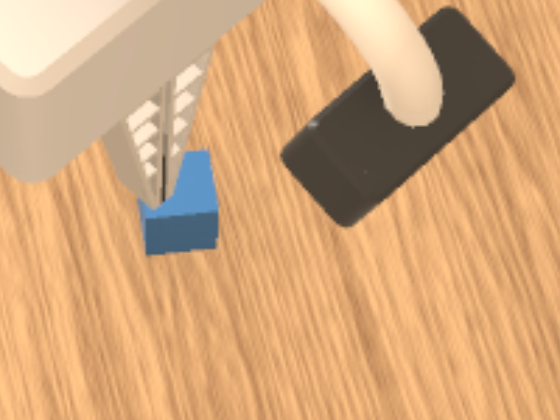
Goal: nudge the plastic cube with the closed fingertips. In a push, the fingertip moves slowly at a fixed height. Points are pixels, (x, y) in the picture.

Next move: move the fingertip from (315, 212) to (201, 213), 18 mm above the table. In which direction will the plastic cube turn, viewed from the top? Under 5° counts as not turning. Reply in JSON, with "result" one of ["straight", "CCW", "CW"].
{"result": "CW"}
